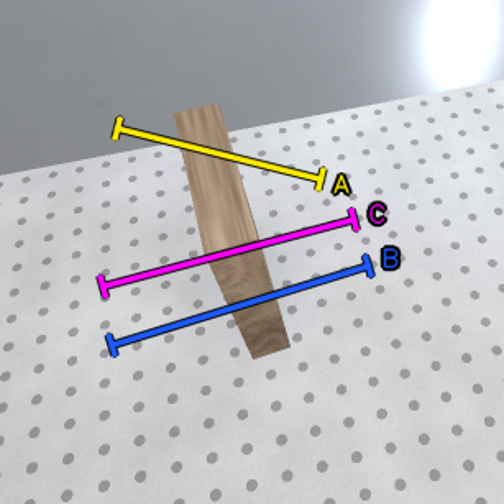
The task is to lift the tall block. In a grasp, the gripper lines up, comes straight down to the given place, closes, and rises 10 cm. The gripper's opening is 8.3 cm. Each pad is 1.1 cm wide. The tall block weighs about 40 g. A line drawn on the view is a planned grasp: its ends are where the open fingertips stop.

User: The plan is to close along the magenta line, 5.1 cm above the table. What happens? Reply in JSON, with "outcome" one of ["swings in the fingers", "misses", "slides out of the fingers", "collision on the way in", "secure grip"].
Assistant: {"outcome": "secure grip"}
